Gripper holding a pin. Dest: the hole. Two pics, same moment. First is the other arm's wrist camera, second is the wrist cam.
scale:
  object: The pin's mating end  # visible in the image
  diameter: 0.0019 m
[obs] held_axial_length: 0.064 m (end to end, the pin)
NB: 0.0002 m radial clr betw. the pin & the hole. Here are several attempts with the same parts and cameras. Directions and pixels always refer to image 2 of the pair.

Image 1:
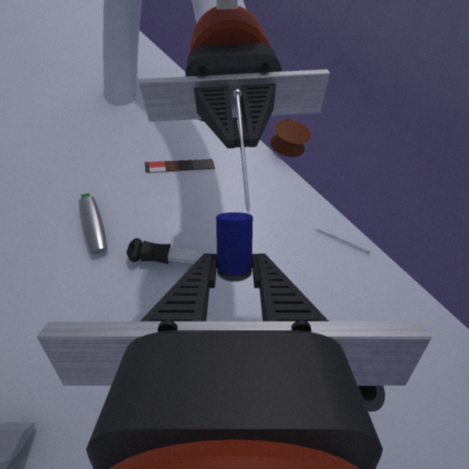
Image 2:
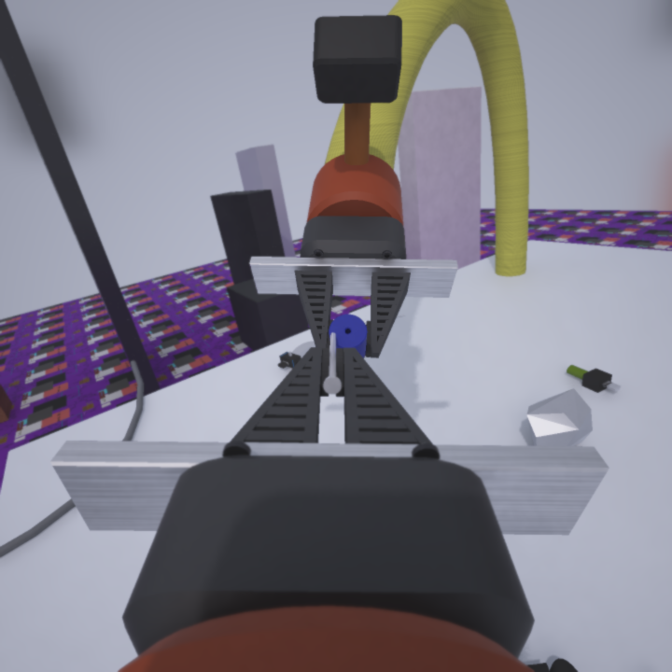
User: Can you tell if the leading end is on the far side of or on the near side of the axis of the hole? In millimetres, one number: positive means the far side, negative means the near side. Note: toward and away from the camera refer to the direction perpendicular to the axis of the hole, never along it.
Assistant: -1.0
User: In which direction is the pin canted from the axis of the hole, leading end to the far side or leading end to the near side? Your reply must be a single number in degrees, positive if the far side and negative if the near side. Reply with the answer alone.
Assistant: 34
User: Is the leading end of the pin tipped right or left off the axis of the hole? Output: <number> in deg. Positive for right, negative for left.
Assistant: 0
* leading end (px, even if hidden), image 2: [333, 333]
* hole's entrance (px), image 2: [347, 330]
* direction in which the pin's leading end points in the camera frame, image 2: [0.00, -0.20, 0.98]

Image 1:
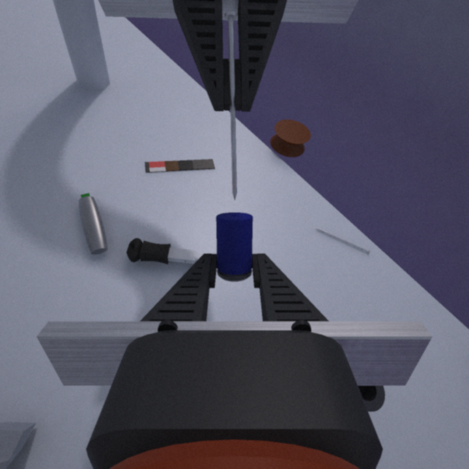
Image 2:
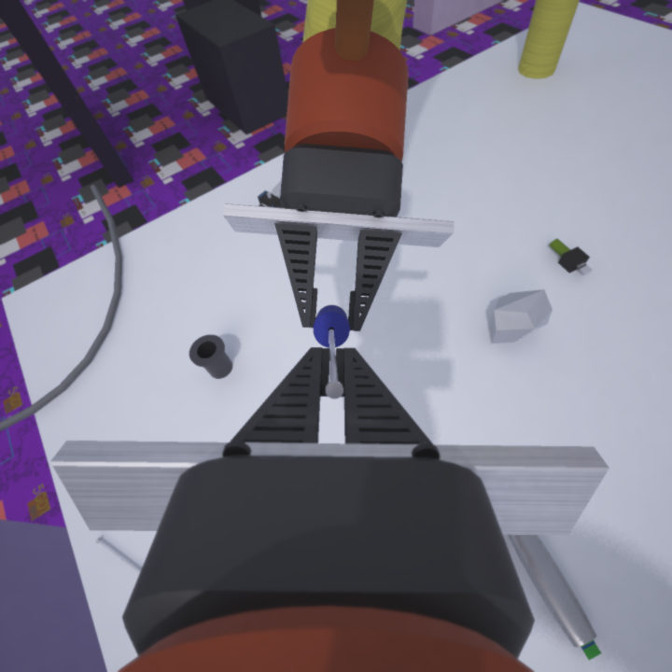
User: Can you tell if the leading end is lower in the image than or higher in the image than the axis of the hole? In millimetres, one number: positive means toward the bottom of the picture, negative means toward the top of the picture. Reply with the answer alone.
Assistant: -1.3
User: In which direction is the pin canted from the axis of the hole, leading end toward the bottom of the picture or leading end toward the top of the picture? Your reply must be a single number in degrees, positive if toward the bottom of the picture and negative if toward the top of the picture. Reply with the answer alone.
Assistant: -2
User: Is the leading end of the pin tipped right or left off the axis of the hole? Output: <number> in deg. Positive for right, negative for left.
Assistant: -1
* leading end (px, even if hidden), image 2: [331, 330]
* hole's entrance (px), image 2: [331, 330]
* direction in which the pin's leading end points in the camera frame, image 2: [-0.02, -0.24, 0.97]

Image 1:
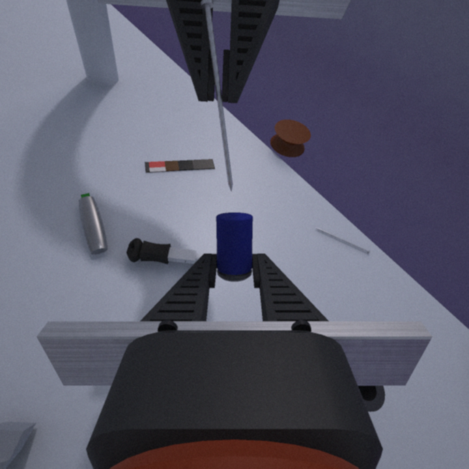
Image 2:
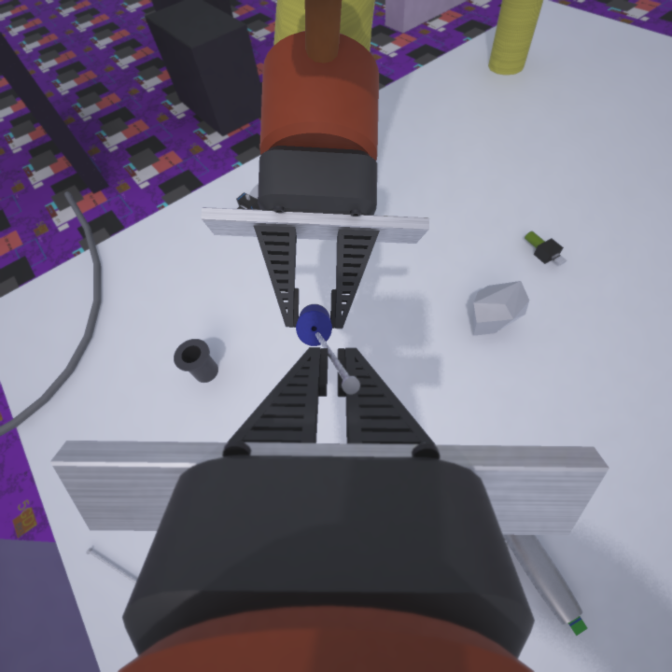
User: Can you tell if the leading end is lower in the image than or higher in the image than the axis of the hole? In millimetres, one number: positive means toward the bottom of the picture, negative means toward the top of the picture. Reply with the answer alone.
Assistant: 0.0
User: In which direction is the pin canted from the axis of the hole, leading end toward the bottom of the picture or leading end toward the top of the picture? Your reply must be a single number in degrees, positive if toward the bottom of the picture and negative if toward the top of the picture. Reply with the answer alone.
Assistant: 0
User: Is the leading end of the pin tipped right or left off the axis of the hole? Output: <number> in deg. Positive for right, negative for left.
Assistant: -7
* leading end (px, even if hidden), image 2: [317, 333]
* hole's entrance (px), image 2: [314, 328]
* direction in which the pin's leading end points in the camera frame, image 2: [-0.17, -0.20, 0.96]
